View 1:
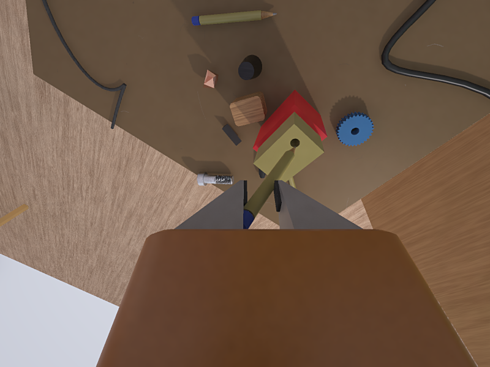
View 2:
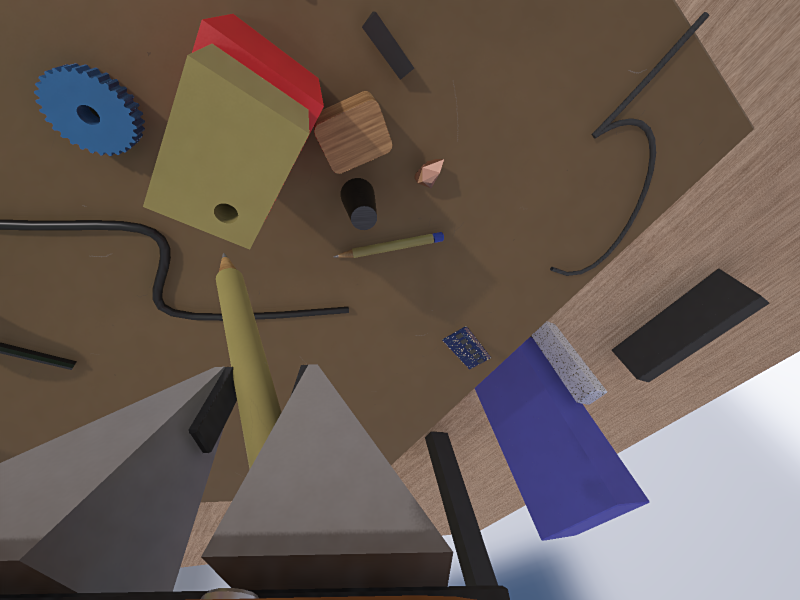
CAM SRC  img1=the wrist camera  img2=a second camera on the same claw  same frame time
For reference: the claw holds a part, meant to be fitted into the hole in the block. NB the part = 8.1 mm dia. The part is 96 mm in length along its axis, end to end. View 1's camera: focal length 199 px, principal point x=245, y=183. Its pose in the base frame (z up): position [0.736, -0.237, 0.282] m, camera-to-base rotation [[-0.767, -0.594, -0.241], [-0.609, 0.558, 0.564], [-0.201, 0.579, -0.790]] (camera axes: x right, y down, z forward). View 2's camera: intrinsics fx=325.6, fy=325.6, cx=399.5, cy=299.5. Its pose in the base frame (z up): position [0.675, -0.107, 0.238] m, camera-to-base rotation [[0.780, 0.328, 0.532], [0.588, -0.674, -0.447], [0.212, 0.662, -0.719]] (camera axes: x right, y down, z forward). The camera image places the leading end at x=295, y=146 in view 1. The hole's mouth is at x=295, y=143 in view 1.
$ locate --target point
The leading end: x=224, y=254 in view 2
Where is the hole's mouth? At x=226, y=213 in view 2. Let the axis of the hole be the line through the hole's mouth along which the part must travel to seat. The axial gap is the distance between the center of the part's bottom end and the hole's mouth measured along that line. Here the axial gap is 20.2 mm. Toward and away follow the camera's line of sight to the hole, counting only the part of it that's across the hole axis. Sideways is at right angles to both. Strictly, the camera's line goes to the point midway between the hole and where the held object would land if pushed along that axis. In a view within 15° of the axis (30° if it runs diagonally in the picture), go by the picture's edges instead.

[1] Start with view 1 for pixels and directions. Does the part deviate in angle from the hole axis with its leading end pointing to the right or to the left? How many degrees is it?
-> right, 16 degrees
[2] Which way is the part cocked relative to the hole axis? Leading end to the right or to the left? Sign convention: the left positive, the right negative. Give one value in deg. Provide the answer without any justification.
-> -16
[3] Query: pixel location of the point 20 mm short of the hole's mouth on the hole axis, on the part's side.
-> x=294, y=153
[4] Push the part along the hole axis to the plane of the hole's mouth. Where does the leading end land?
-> x=295, y=136
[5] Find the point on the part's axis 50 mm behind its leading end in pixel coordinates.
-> x=273, y=178
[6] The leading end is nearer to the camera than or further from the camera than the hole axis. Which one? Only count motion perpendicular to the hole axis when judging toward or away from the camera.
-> nearer
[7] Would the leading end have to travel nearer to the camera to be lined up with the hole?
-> no
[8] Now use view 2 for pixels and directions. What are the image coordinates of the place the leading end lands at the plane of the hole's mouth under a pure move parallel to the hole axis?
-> x=232, y=226
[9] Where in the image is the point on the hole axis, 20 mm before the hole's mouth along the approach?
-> x=216, y=240
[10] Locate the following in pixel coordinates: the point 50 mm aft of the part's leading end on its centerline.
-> x=245, y=347
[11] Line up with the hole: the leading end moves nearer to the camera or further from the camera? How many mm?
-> nearer, 5 mm
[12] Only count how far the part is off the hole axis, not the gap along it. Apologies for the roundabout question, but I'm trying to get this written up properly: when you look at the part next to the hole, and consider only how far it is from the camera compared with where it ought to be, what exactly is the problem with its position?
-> It's too far from the camera
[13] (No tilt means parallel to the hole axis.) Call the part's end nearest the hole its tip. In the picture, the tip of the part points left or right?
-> left
